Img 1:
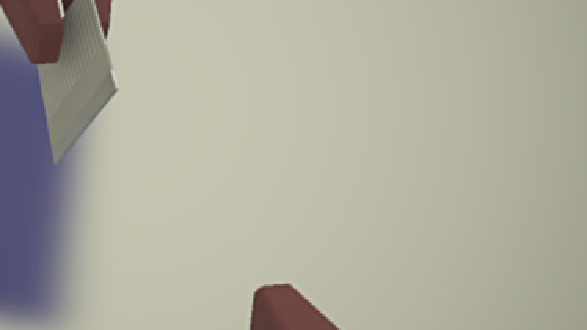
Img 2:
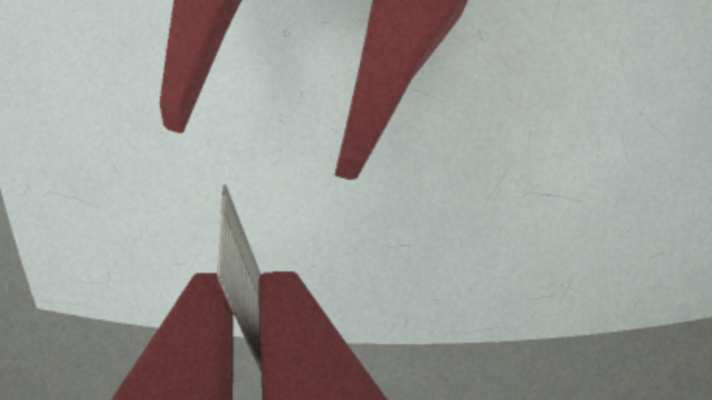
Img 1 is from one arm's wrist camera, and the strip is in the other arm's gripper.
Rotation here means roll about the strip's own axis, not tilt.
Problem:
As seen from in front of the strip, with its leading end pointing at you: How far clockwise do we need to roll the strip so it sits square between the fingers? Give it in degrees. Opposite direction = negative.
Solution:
-18
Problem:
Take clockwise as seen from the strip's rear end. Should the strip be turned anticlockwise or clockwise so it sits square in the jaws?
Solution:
clockwise
